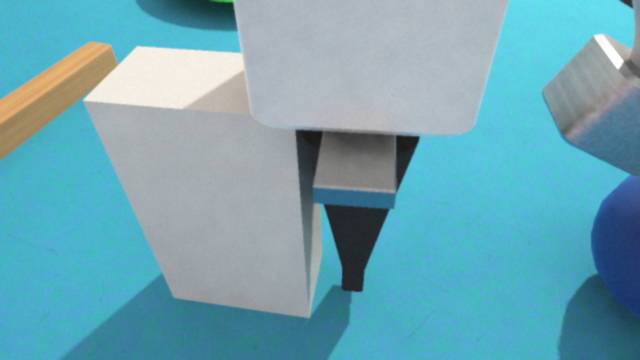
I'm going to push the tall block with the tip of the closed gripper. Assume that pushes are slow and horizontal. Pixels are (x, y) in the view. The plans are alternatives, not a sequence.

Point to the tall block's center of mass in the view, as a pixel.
(233, 198)

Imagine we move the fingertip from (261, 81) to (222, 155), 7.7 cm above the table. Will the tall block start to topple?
Yes.

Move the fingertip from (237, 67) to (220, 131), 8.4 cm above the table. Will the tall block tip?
Yes
